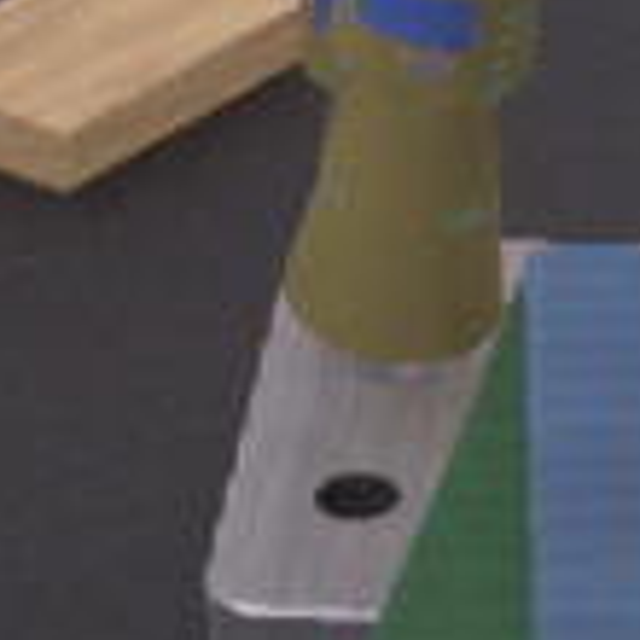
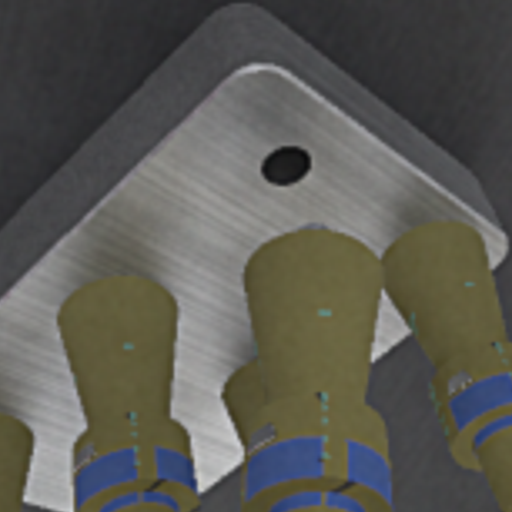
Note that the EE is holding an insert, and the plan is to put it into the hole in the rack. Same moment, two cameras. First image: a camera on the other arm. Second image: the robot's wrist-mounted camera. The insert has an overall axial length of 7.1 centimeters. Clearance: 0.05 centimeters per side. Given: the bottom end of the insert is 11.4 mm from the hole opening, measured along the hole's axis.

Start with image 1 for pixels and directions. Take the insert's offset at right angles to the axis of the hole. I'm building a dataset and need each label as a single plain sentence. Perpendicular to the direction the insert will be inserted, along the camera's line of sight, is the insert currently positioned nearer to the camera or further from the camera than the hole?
It is positioned further from the camera.

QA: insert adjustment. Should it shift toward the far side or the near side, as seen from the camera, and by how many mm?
Near side, 4 mm
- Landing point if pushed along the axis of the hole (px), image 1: (387, 469)
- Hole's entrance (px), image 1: (357, 496)
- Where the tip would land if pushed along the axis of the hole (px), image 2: (296, 188)

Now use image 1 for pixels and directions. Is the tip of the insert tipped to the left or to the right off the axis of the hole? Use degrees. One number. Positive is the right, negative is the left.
-7.6

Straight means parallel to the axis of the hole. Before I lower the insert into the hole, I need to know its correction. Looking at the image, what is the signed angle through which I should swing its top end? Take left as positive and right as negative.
7.6°

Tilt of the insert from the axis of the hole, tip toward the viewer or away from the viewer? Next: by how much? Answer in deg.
Away, 9.1 degrees

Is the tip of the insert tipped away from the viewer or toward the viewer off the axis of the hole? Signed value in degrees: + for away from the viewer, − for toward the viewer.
9.1
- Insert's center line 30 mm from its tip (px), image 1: (425, 83)
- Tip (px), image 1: (384, 361)
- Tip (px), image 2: (312, 239)
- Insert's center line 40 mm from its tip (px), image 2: (316, 485)
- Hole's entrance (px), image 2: (286, 166)
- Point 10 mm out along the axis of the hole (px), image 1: (354, 400)
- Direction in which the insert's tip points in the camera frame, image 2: [-0.02, -0.69, 0.73]

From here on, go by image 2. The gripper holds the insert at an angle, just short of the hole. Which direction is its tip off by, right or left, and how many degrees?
Right, 11.6 degrees
